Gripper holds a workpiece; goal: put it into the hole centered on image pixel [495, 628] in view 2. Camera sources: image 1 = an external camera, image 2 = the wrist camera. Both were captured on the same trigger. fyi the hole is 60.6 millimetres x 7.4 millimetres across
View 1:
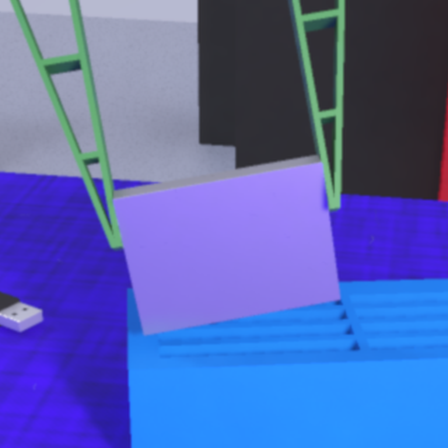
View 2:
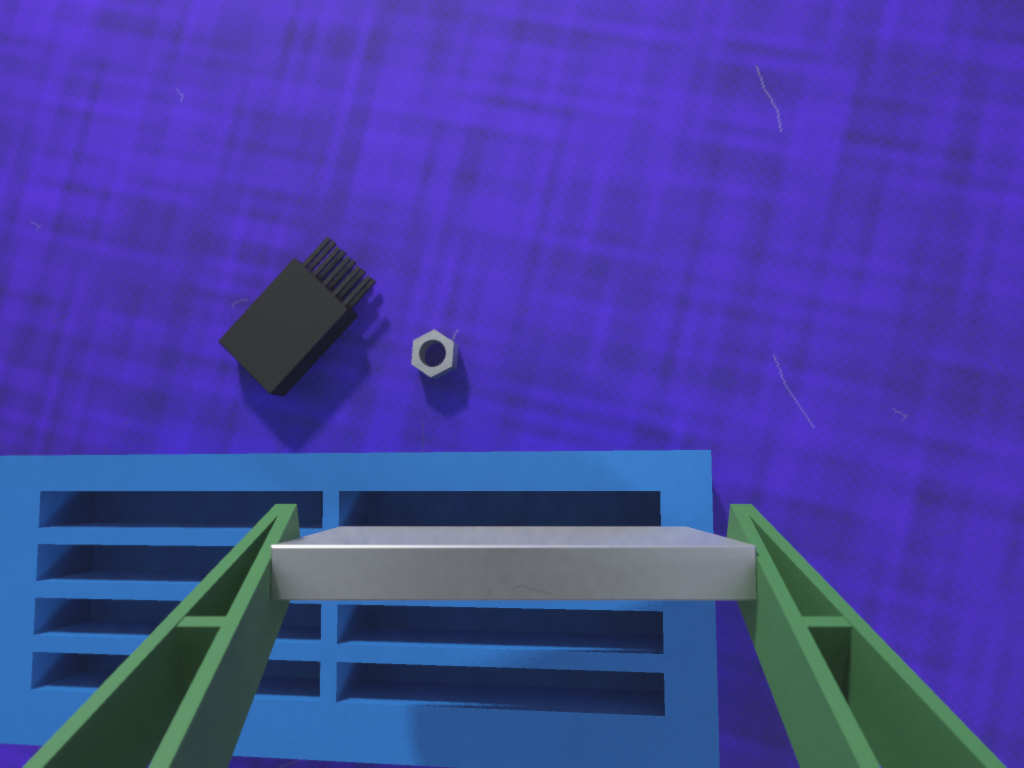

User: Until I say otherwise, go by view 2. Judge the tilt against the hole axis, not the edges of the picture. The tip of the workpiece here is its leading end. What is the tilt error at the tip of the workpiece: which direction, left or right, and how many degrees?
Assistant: Left, 10°
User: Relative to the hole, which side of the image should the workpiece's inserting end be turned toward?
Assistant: Right
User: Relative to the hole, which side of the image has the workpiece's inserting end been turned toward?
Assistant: Left
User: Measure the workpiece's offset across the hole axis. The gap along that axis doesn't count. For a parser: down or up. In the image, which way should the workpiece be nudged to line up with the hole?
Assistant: down
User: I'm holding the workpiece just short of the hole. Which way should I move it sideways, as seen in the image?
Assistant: Left.
